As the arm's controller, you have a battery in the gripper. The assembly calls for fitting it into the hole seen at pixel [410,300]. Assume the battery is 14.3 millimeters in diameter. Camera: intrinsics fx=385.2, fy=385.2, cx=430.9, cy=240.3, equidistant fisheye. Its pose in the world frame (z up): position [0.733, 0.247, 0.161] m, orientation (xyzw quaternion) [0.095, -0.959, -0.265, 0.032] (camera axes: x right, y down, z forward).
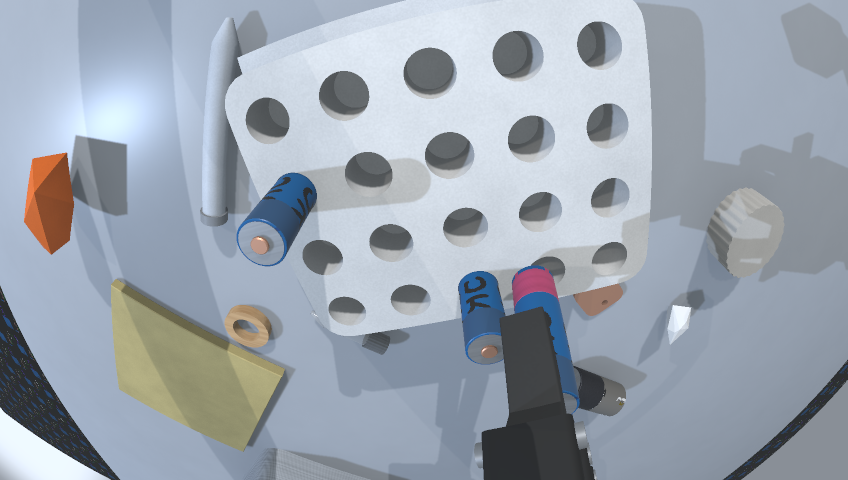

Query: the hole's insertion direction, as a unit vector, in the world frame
[0.00, 0.00, -1.00]
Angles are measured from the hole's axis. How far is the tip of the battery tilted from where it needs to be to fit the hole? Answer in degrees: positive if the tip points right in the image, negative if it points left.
+7°
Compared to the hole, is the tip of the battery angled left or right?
Right.
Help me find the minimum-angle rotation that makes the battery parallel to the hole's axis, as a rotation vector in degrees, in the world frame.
[2, -6, 0]
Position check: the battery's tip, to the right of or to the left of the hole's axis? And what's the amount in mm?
Right, 43.2 mm
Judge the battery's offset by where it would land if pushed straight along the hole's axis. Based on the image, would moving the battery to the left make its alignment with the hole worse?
No
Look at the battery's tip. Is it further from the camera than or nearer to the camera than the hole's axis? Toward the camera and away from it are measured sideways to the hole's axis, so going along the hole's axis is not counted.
Nearer
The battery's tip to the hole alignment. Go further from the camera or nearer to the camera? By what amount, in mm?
Further, 7.0 mm
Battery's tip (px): (532, 282)
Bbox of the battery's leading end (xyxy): [511, 264, 553, 298]
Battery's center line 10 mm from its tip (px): (535, 301)
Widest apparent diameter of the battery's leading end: 42 px
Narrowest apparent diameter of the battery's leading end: 33 px
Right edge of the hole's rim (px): (430, 297)
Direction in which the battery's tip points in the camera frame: [0.10, -0.53, 0.84]
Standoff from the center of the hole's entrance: 8.5 mm
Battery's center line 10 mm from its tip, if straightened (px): (539, 301)
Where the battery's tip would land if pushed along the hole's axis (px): (527, 267)
